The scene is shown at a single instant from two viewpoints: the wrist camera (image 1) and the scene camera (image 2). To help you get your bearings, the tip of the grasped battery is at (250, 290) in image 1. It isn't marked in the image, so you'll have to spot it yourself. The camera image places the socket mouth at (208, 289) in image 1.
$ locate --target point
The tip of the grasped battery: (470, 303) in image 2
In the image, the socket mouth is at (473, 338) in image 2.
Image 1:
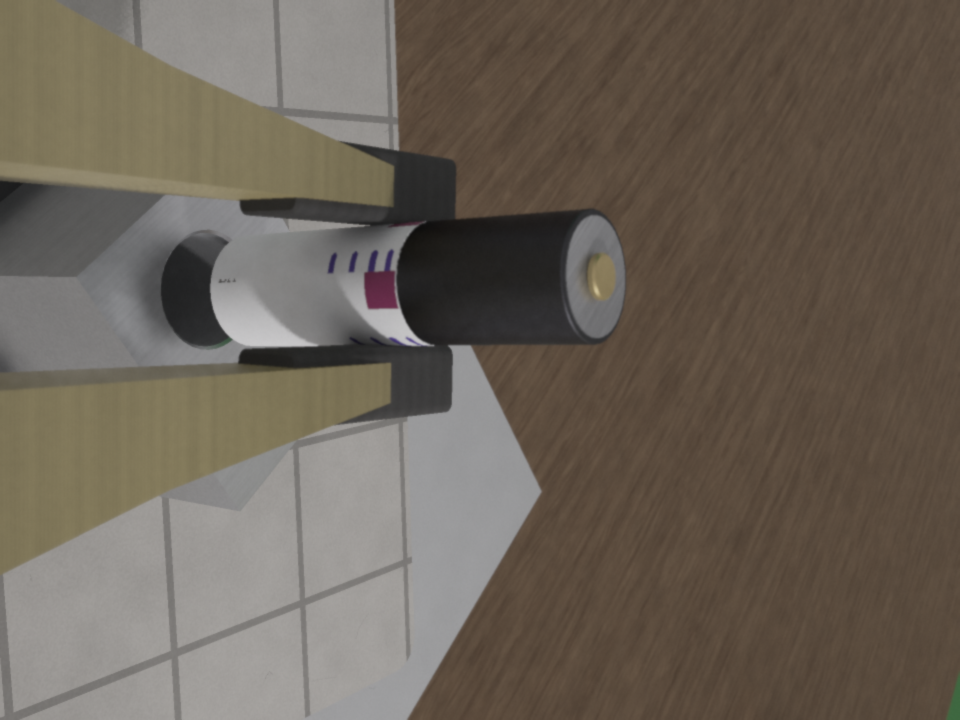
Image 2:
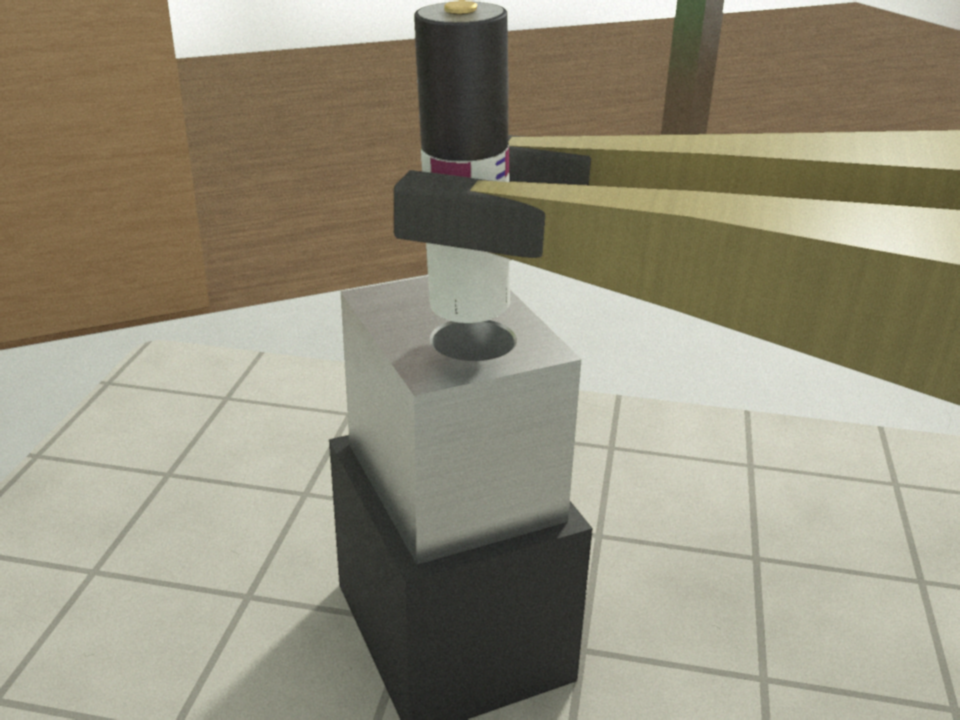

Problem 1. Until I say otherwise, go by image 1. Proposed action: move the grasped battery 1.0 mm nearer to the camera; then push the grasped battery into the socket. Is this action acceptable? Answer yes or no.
No. Swing the grasped battery's rear end 2.7 degrees toward the bottom of the picture, pivoting on its tip. Then make that move, and push it straight in.
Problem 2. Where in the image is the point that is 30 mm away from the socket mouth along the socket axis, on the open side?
(339, 293)
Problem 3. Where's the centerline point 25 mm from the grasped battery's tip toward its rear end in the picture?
(366, 286)
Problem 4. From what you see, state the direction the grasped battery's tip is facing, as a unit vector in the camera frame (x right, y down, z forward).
[-0.83, 0.00, 0.56]
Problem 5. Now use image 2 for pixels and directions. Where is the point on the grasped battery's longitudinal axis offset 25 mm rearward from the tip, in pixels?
(466, 202)
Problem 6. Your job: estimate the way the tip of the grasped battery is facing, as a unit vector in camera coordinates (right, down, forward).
[0.02, 0.84, 0.55]
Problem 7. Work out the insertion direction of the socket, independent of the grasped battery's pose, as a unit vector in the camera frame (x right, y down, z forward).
[-0.02, 0.86, 0.51]
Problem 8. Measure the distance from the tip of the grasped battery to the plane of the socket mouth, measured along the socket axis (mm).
9.1
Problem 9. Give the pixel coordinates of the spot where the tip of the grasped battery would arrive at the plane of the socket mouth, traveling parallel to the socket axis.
(469, 338)
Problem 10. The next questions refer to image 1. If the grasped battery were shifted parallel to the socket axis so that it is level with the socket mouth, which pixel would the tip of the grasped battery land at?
(213, 289)
